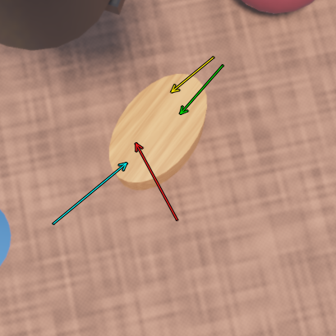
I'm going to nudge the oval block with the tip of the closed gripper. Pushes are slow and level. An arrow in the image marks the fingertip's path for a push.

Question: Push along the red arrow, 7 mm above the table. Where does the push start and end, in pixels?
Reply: From [177, 219] to [136, 143]

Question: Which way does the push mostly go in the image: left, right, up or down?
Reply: up

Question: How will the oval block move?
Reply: It slides, and turns clockwise by about 45° (seen from above).
